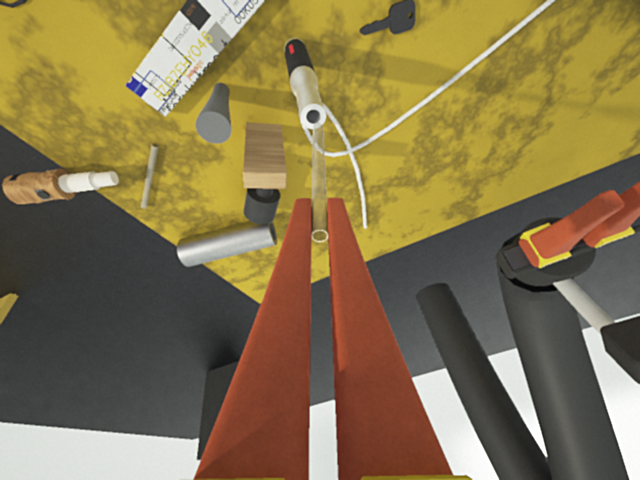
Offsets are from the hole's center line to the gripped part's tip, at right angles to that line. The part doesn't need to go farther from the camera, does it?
No, it doesn't.
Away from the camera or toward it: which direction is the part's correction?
Toward the camera.
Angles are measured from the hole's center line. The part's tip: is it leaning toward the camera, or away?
away
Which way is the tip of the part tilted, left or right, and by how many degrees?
Right, 7 degrees
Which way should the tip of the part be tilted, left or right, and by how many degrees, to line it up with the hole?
Left, 7 degrees
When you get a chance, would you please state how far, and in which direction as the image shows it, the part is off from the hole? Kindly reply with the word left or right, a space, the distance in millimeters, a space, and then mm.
right 0.9 mm
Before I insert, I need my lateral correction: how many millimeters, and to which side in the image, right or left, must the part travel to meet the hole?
0.9 mm, left
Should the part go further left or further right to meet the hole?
left
